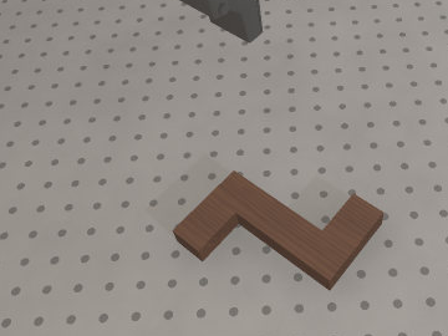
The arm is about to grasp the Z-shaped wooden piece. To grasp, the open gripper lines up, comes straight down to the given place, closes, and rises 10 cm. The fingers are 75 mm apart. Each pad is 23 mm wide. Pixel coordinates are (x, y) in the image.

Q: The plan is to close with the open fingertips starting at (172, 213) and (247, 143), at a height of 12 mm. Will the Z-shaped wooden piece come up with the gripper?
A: No
